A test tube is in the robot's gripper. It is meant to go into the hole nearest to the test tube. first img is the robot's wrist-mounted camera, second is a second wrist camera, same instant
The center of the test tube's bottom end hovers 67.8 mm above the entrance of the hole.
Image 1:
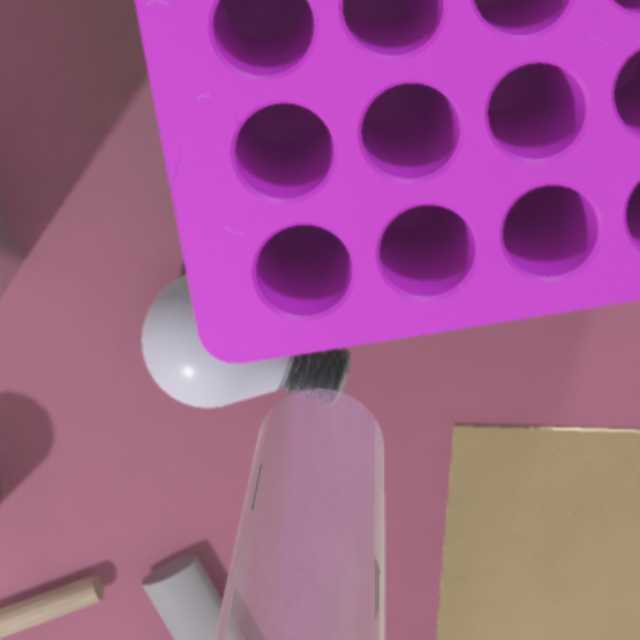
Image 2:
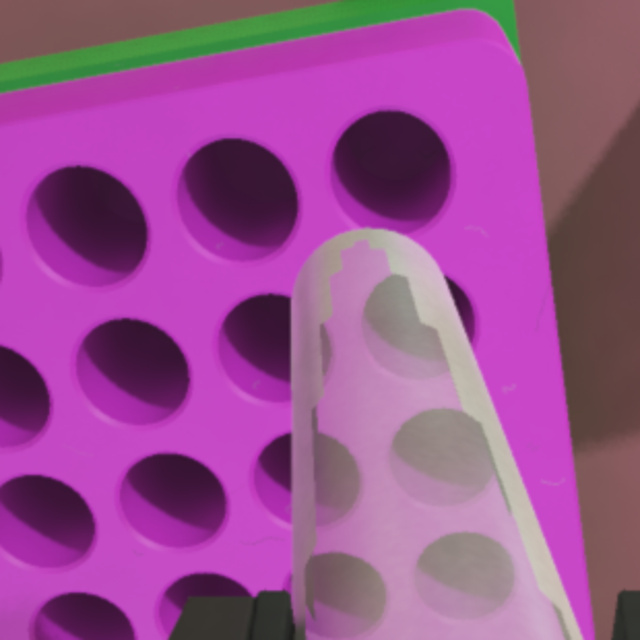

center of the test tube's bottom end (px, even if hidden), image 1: (321, 443)
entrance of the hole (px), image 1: (304, 272)
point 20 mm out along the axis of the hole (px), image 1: (306, 311)
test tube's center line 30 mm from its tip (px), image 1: (307, 577)
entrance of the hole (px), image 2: (390, 175)
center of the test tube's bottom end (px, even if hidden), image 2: (370, 306)
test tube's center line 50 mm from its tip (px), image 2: (406, 497)
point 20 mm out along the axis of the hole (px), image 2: (387, 204)
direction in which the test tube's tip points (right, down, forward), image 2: [-0.12, -0.51, 0.85]
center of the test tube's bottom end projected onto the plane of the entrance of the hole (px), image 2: (385, 178)
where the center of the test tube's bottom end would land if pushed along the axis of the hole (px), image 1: (308, 270)

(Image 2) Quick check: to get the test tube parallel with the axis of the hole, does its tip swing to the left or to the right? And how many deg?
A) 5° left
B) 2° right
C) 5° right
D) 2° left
C

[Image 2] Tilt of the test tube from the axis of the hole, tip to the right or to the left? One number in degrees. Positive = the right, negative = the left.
-5

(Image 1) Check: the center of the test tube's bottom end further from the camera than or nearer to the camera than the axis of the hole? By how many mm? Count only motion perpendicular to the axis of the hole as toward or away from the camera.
nearer, 0.4 mm
